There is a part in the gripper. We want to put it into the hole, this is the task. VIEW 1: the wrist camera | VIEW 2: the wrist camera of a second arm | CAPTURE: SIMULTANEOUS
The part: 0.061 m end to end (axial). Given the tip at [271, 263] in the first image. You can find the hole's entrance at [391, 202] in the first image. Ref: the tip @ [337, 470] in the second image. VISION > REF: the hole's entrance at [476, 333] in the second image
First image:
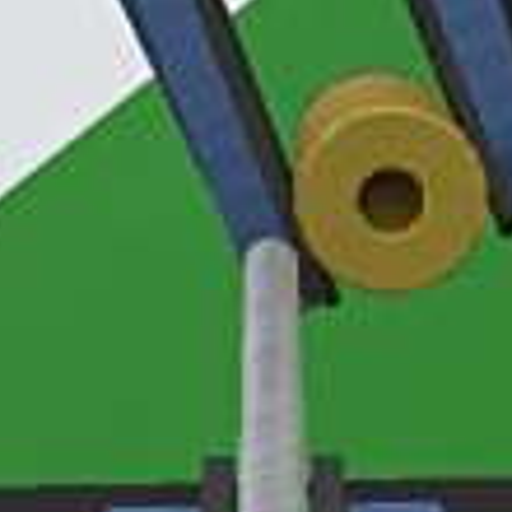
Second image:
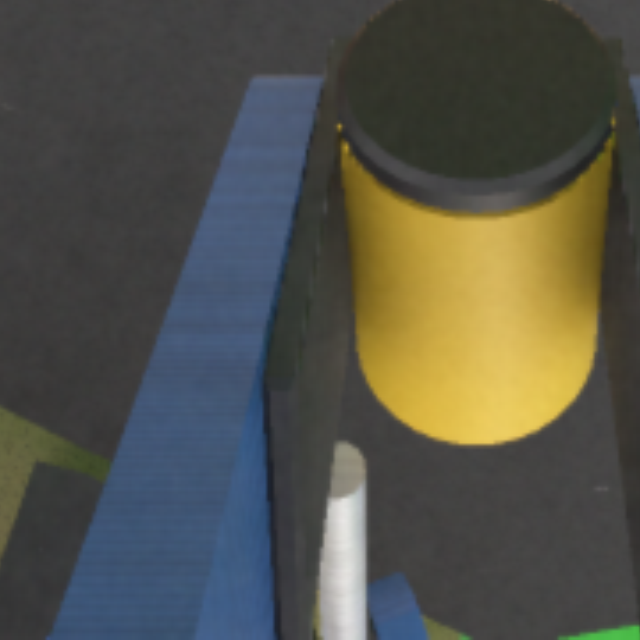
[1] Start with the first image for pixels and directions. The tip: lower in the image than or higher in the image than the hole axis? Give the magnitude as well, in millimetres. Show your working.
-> Tip at [271, 263], hole at [391, 202]
Gap along the axis ≈ 15.1 mm
Pushed straight in, it lands at [271, 225]
Its miss has a component of 22.6 px toward the bottom of the picture
Scale that way ≈ 10.94 px/mm
Offset = 22.6 / 10.94 = 2.1 mm
=> lower, 2.1 mm
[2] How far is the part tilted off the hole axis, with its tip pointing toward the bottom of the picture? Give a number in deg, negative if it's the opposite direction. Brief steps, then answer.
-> Tip at [271, 263]
30 mm back along its center line: [273, 427]
If it were straight, that would be at [270, 364]
The difference has a component of 64.3 px toward the bottom of the picture
At about 14.51 px/mm, that's 64.3 / 14.51 = 4.4 mm
Its tail end leans asin(4.4 / 30) = 8° that way, so its tip points toward the top of the picture
=> -8
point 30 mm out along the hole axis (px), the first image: [416, 280]
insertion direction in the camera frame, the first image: [-0.01, -0.16, 0.99]
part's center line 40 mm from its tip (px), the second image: [344, 626]
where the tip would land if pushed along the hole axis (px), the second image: [325, 360]
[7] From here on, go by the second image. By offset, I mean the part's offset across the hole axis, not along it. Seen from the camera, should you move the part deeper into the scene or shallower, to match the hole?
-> Deeper
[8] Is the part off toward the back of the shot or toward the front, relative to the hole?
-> Toward the front
